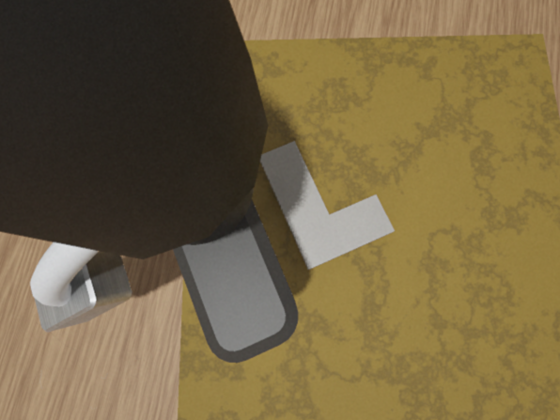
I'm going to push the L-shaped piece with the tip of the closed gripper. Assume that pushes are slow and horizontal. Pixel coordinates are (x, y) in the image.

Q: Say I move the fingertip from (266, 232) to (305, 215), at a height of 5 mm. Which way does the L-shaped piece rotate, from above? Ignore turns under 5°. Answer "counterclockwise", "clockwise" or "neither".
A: neither
